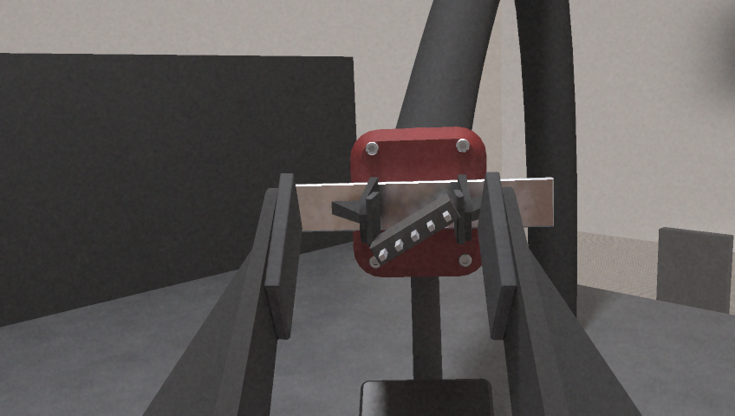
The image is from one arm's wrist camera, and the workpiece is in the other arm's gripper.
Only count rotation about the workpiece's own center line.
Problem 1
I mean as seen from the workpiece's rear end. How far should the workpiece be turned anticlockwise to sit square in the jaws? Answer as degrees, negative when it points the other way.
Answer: 30

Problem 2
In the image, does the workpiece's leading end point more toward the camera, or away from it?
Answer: Toward

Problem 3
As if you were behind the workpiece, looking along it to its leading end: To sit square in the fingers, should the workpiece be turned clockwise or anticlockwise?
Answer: Anticlockwise

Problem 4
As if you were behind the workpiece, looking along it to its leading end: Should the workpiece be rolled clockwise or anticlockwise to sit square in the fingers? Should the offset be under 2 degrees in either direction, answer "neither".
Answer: Anticlockwise

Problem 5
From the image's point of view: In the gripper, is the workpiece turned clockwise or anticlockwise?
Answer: Anticlockwise
